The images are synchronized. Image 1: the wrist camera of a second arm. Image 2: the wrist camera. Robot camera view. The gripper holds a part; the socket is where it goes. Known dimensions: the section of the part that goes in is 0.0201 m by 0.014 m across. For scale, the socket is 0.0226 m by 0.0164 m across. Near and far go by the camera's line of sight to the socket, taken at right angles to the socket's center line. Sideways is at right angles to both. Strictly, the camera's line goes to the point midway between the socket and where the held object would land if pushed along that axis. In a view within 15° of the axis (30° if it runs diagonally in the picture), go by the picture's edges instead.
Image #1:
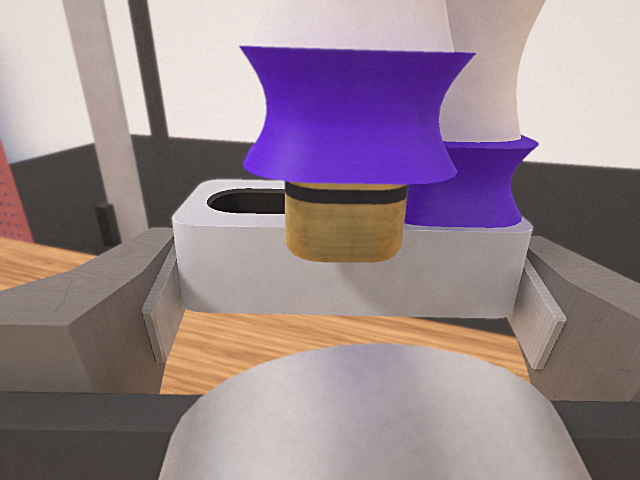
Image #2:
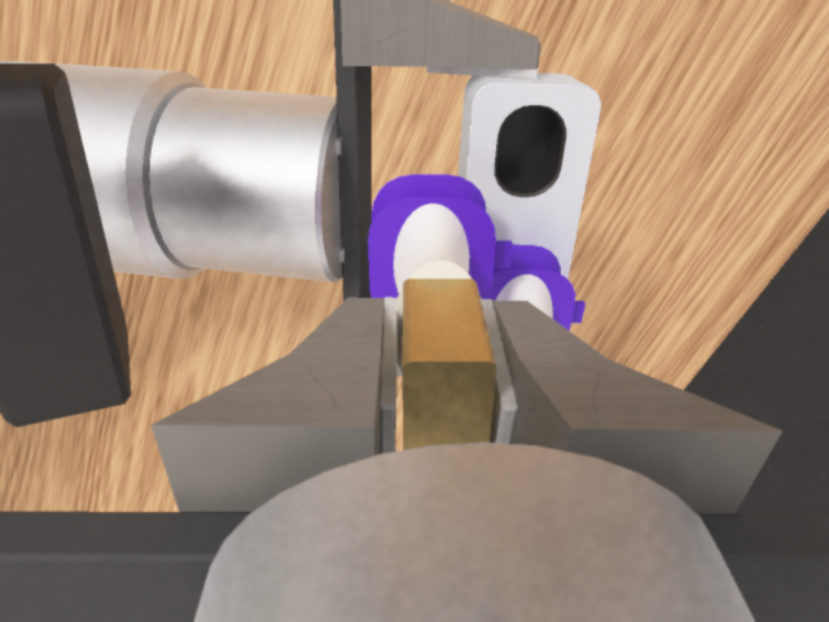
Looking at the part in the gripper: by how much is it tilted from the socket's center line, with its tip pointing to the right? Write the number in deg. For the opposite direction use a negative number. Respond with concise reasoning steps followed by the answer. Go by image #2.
Tip at (426, 215)
50 mm back along its center line: (435, 306)
If it were straight, that would be at (437, 306)
The difference has a component of 1.5 px to the left
At about 4.99 px/mm, that's 1.5 / 4.99 = 0.3 mm
Its back end leans asin(0.3 / 50) = 0° that way
Answer: 0
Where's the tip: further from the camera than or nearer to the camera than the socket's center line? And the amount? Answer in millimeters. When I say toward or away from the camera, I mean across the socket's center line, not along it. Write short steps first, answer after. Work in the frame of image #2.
Image #2: tip at (426, 215), socket at (529, 153)
Image #1: tip at (342, 245), socket at (260, 200)
Let g be the gap along the axis, d the offset away from image #2's camera, and s the offset to the right in image #2
s ≈ -31.3 mm
In image #2 it looks -4.3 mm out along the axis: 0.33 g + 0.9 d + 0.28 s = -4.3
In image #1 it looks -8.1 mm out along the axis: 0.95 g + 0.1 d + 0.3 s = -8.1
Solving: g = 0.9 mm, d = 4.6 mm
Answer: Further, 4.6 mm
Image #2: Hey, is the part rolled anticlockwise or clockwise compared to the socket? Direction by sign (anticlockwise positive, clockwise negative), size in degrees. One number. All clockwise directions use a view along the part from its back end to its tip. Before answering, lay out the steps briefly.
Across its tip, its midline runs from (402, 215) to (450, 215)
Matched to the socket, that would run from (402, 214) to (450, 215)
So it's rolled about 2° anticlockwise
Answer: 2
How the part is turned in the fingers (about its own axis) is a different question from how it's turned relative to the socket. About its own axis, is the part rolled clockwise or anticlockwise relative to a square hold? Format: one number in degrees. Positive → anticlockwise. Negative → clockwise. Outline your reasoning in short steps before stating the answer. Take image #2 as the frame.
Across its tip, its midline runs from (402, 215) to (450, 215)
Square in the fingers, that would run from (402, 214) to (450, 215)
So it's rolled about 2° anticlockwise
Answer: 2
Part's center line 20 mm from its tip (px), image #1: (348, 129)
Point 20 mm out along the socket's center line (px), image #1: (258, 110)
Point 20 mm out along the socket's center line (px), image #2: (547, 176)
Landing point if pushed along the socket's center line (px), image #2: (426, 214)
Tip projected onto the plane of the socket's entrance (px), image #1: (342, 250)
